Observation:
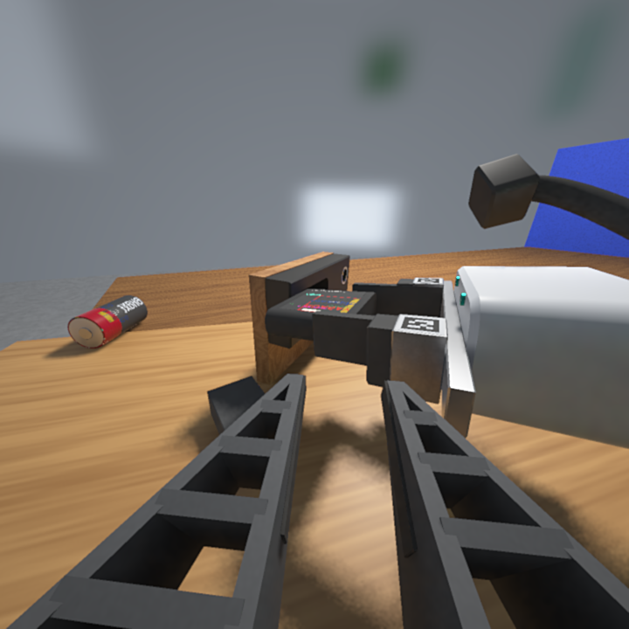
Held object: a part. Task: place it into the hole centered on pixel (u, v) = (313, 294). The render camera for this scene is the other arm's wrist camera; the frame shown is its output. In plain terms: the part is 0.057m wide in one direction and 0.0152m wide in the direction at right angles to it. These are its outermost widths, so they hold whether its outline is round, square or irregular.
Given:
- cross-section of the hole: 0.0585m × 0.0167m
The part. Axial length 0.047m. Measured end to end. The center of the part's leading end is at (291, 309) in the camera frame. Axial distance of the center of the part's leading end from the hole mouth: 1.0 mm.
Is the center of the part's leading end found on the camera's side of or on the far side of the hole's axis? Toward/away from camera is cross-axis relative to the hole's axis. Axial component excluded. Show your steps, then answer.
Leading end at (291, 309), hole at (313, 294)
Gap along the axis ≈ 1.0 mm
Pushed straight in, it lands at (290, 308)
Its miss has a component of 20.3 px towards the camera
Scale that way ≈ 0.62 px/mm
Offset = 20.3 / 0.62 = 32.7 mm
Answer: camera's side
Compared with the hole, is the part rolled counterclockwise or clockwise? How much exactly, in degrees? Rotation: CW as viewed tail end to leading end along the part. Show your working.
Across its leading end, its midline runs from (290, 297) to (292, 320)
Matched to the hole, that would run from (290, 297) to (293, 320)
So it's rolled about 1° clockwise
Answer: clockwise, 1 deg
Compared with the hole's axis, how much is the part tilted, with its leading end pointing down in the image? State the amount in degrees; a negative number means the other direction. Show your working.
Leading end at (291, 309)
10 mm back along its center line: (305, 310)
If it were straight, that would be at (305, 312)
The difference has a component of 1.5 px up in the image
At about 1.61 px/mm, that's 1.5 / 1.61 = 0.9 mm
Its tail end leans asin(0.9 / 10) = 5° that way, so its leading end points down in the image
Answer: 5
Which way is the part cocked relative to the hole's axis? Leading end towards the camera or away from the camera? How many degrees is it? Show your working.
Leading end at (291, 309)
10 mm back along its center line: (305, 310)
If it were straight, that would be at (305, 312)
The difference has a component of 0.3 px towards the camera
At about 0.68 px/mm, that's 0.3 / 0.68 = 0.4 mm
Its tail end leans asin(0.4 / 10) = 2° that way, so its leading end points away from the camera
Answer: away, 2 deg
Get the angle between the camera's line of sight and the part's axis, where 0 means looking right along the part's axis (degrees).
59 deg
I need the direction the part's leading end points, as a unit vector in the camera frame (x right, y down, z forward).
[-0.90, -0.09, 0.42]
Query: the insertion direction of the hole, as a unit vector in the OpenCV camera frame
[-0.90, -0.19, 0.38]
